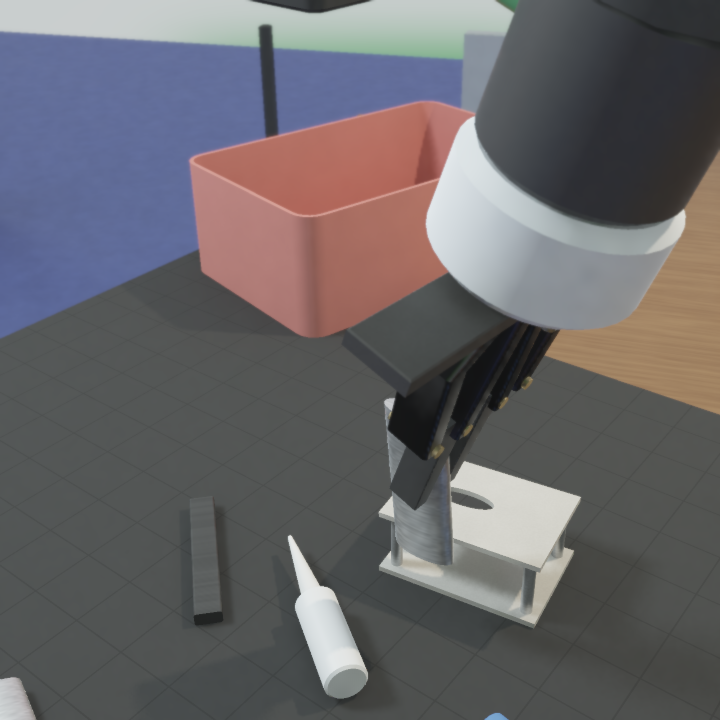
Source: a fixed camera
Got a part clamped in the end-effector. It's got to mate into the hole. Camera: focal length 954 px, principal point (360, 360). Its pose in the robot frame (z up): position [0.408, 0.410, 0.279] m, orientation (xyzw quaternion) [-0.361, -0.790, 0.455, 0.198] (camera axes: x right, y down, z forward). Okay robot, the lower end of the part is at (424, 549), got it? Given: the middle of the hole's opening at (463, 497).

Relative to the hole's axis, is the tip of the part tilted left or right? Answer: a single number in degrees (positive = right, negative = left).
+4
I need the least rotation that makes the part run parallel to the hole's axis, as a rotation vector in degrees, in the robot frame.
[-3, -2, 0]
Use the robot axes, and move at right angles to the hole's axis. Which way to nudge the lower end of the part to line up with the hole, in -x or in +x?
-x
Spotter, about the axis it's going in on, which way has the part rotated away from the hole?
Clockwise
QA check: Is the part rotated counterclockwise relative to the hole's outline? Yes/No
No
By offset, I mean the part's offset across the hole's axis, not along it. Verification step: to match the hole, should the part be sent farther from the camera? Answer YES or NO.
YES
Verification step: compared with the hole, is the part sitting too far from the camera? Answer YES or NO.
NO
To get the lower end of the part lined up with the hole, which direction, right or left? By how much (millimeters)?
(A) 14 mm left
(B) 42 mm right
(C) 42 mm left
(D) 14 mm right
D
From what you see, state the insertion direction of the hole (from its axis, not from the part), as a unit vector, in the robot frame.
[0.00, 0.00, -1.00]
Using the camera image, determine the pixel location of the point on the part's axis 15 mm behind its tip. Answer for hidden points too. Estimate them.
(422, 517)
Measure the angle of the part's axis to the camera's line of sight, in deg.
49
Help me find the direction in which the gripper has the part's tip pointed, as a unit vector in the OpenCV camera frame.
[0.08, 0.86, 0.50]
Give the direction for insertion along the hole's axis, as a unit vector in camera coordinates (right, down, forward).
[0.02, 0.86, 0.51]
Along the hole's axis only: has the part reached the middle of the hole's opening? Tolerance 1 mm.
No
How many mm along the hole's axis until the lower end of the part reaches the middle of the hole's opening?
7 mm
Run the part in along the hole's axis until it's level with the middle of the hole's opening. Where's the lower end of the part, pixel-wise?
(424, 564)
